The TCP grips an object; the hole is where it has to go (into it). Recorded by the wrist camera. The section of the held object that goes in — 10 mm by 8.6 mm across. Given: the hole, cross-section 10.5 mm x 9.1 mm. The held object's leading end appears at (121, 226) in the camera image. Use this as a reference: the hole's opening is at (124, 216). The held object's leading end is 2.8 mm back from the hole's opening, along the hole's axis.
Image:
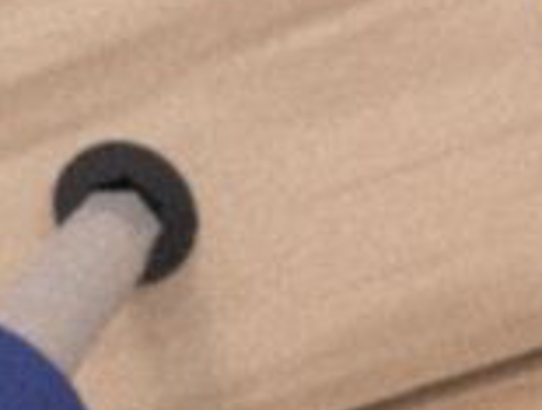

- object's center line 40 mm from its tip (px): (21, 355)
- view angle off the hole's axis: 21°
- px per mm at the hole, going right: 8.0
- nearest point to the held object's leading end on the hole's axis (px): (118, 221)
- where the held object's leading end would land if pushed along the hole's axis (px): (128, 221)

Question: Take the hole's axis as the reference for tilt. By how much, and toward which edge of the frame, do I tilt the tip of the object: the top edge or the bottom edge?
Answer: 4° toward the bottom edge

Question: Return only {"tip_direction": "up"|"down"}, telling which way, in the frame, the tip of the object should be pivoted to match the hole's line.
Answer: {"tip_direction": "down"}

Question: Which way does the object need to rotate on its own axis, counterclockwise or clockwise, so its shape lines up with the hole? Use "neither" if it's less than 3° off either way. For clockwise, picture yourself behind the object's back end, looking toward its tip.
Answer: counterclockwise

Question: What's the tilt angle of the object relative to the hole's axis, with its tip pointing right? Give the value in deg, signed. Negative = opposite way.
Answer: -1

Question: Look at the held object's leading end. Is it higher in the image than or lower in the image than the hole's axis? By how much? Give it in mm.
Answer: lower, 0.5 mm
